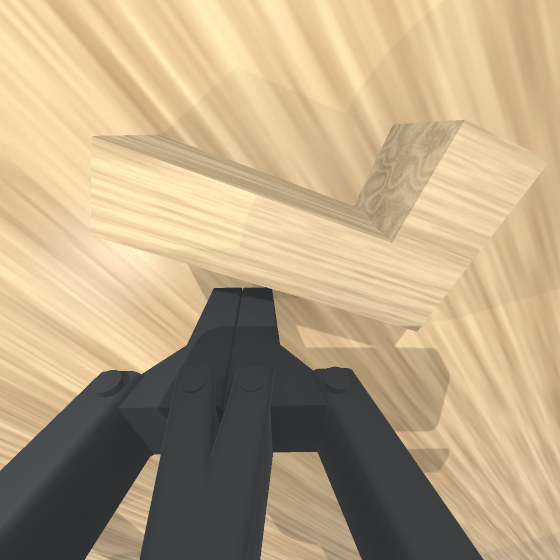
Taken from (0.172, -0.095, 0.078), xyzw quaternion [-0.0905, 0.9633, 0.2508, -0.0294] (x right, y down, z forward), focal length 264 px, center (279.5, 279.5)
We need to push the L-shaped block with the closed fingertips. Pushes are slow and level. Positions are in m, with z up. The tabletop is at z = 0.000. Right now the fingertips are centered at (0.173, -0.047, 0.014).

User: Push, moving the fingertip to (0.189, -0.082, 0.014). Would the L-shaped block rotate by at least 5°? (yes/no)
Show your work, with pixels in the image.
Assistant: The push goes from (245, 312) to (196, 177).
In the image, it goes mostly up.
The center of mass is at (315, 220).
The push's line passes left of the center of mass.
Pushing up, left of the center of mass, turns it clockwise.
Answer: yes

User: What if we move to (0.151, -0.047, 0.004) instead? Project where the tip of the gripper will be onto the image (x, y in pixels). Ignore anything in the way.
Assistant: (311, 304)
